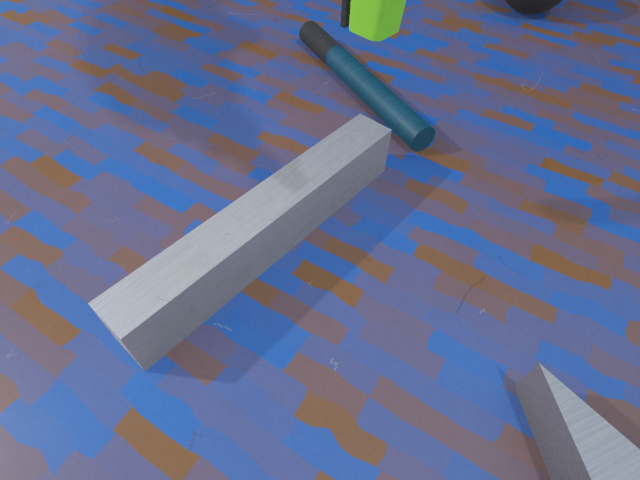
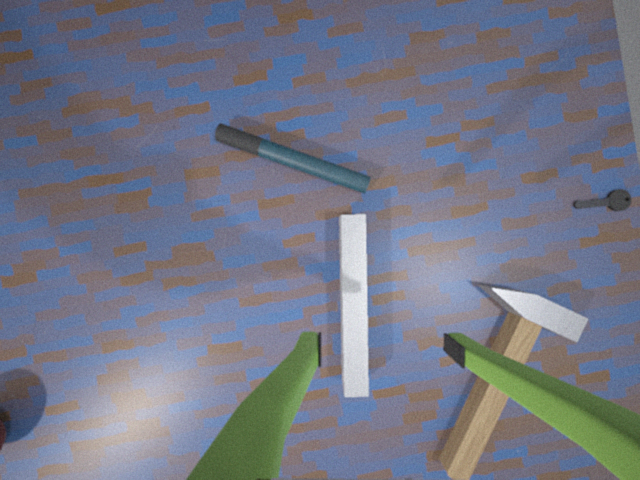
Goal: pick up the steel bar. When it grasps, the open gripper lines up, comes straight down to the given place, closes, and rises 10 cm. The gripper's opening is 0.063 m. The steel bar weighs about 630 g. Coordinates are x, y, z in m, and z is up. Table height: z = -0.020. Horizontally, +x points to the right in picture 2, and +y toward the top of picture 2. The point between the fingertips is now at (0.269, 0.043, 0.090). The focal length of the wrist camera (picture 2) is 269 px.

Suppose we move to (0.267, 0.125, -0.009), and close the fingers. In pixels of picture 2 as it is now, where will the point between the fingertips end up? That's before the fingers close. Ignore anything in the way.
(355, 204)

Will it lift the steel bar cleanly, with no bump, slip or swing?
No

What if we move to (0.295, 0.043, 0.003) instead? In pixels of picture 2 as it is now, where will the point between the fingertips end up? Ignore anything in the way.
(389, 301)

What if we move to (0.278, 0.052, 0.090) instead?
(400, 324)

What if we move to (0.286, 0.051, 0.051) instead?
(393, 306)

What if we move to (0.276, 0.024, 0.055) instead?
(380, 349)
